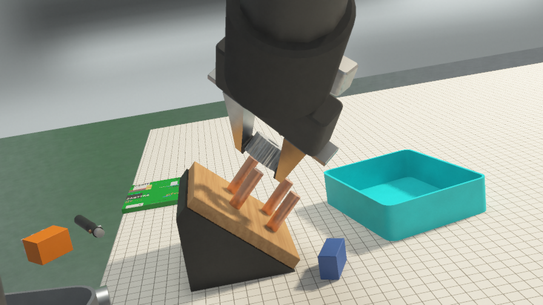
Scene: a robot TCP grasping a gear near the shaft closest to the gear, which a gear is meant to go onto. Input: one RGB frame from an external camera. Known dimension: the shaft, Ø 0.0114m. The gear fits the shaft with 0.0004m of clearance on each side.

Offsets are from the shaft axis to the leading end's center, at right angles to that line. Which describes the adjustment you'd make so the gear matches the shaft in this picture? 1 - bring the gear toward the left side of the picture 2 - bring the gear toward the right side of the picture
2
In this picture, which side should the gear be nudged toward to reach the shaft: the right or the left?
It should be nudged toward the right.
